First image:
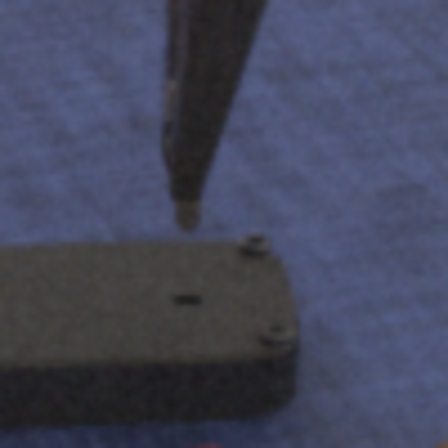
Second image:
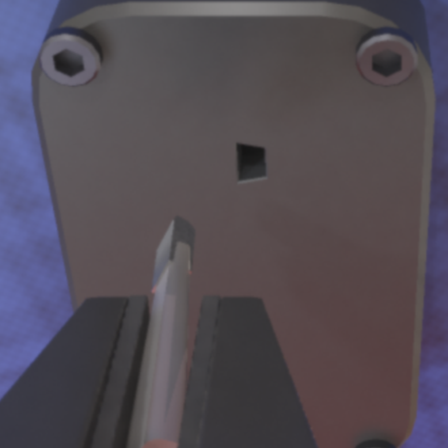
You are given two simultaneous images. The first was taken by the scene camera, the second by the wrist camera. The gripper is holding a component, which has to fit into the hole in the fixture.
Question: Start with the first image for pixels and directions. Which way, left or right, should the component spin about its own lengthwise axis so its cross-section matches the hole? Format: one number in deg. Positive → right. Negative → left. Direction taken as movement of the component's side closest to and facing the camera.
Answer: 26
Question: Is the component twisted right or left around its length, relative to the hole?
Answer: Left
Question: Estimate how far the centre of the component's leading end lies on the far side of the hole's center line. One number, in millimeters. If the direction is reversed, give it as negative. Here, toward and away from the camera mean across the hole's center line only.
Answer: 7
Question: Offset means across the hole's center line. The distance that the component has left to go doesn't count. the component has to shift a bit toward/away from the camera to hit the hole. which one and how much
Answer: toward, 7 mm
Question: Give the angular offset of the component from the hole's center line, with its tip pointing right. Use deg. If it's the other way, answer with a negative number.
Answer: 0
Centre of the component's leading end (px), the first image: (186, 231)
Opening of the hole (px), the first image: (188, 299)
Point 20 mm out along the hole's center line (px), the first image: (190, 205)
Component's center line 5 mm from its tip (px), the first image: (187, 208)
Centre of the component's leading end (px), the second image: (178, 225)
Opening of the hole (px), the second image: (251, 163)
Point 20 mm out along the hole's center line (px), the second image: (238, 290)
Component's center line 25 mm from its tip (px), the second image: (156, 418)
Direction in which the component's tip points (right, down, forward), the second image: [-0.04, -0.60, 0.80]
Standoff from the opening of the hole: 11 mm
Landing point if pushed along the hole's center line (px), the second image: (189, 161)
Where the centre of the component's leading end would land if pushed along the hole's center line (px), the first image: (185, 281)
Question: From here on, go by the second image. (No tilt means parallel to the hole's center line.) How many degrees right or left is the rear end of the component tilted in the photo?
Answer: 2° right.
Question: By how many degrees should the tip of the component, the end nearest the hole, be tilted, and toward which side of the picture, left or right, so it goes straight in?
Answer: 2° to the right
